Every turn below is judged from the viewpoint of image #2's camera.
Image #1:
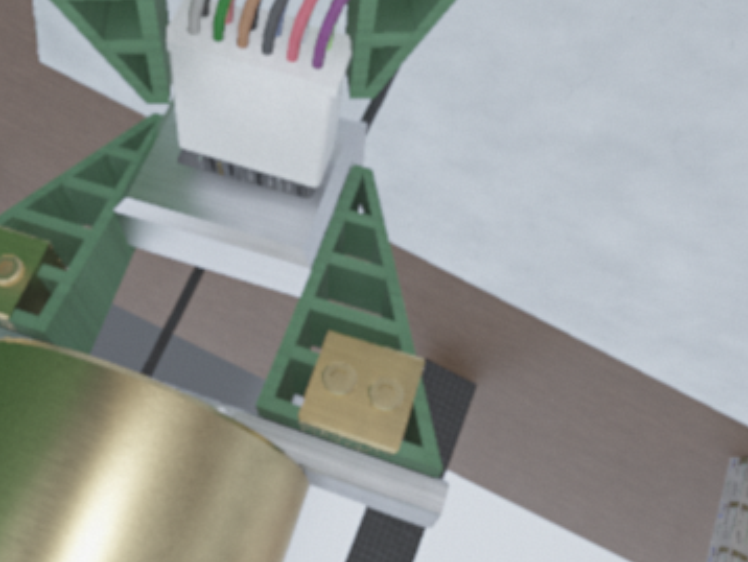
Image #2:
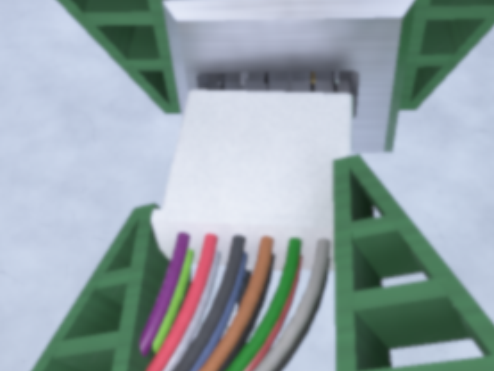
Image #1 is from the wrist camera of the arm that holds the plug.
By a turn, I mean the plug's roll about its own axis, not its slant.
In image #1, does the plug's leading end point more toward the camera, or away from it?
away
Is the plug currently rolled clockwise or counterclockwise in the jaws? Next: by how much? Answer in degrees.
20° clockwise
